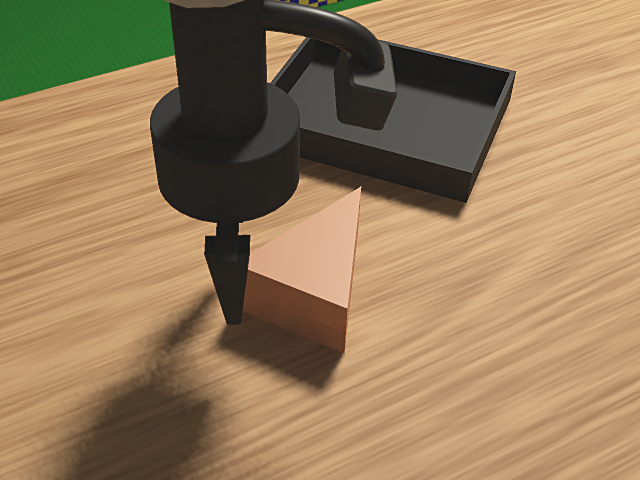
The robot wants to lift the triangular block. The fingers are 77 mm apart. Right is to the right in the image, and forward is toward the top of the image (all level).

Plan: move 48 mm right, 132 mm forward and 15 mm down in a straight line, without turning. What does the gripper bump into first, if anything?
The triangular block
